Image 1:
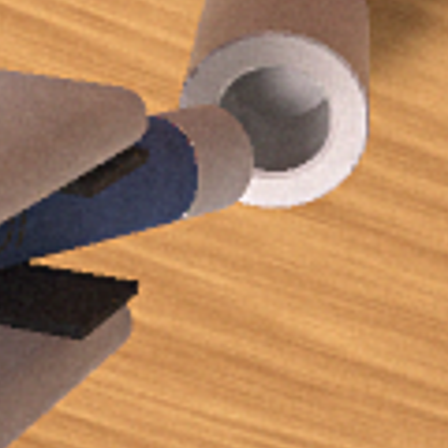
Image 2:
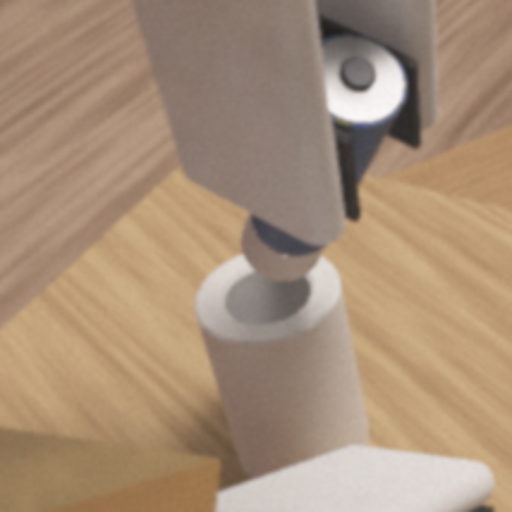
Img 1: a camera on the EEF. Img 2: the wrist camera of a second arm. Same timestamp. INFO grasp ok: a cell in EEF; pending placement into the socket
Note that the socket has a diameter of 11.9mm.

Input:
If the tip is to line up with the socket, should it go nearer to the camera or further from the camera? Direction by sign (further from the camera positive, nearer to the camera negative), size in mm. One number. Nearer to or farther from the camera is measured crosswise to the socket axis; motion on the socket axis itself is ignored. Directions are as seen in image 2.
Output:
+4.5
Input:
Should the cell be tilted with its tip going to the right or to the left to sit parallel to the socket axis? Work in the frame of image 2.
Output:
Right
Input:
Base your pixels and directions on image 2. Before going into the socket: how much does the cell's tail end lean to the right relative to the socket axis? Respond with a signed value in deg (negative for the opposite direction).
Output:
+14
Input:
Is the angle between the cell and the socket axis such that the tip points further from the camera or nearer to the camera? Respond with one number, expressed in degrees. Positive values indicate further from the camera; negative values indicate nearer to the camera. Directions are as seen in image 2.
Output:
+32
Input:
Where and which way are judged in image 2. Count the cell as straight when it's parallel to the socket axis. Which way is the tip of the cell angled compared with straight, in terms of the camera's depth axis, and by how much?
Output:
Away from the camera, 32°
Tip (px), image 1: (211, 156)
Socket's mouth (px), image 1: (273, 122)
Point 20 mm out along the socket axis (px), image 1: (263, 205)
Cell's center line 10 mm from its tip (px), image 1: (147, 171)
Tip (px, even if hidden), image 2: (281, 244)
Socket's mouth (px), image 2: (267, 292)
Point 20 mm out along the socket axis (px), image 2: (238, 175)
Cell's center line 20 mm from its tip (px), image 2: (310, 179)
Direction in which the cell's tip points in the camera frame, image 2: [-0.32, 0.39, 0.86]
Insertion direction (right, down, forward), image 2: [0.06, 0.77, 0.63]
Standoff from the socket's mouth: 11.1 mm
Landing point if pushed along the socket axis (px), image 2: (295, 307)
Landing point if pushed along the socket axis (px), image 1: (220, 113)
